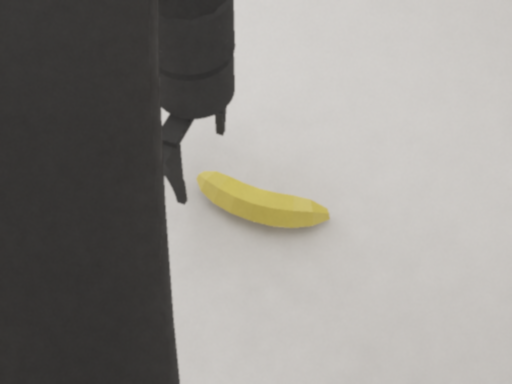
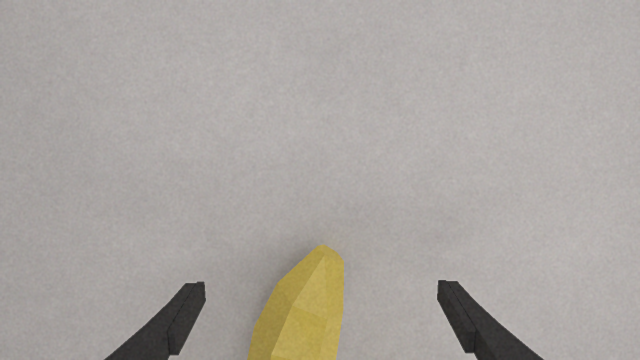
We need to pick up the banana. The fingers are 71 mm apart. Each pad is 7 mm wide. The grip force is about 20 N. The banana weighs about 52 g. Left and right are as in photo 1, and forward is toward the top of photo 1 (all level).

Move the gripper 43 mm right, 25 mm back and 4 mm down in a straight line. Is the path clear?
Yes.
